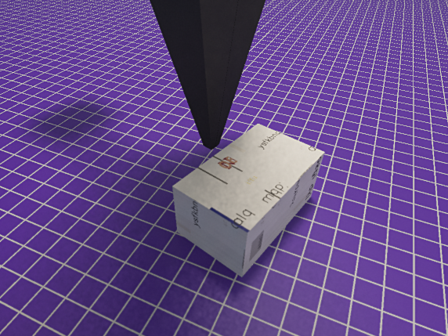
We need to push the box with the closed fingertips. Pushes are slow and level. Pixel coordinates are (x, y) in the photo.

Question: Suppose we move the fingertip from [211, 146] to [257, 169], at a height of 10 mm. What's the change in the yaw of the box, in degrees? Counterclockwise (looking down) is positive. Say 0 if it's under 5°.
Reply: -17
